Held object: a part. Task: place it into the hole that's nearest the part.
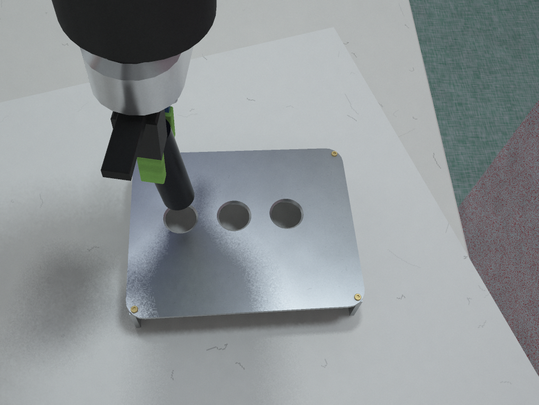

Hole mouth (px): (180, 217)
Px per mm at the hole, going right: 1.5
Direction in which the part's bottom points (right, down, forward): [0.06, 0.49, 0.87]
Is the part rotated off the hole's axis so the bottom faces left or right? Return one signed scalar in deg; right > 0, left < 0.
+7
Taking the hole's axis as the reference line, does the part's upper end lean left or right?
Left
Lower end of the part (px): (178, 196)
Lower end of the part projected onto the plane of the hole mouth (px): (182, 217)
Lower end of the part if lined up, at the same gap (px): (177, 196)
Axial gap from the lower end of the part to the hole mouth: 28.7 mm
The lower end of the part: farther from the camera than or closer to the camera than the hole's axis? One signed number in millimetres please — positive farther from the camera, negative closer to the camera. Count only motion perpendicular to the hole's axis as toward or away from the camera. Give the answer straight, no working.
-0.3
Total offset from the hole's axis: 1.0 mm
